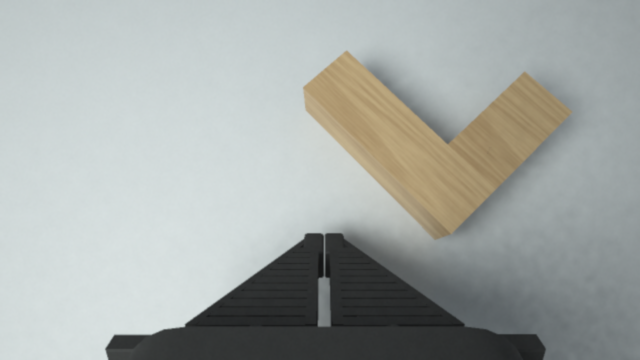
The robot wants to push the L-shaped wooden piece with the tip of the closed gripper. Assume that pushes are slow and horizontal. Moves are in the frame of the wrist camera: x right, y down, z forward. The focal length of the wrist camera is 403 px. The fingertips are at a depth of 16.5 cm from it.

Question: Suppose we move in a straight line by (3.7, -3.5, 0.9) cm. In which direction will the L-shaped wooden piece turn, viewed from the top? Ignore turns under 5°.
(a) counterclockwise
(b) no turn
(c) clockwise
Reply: b
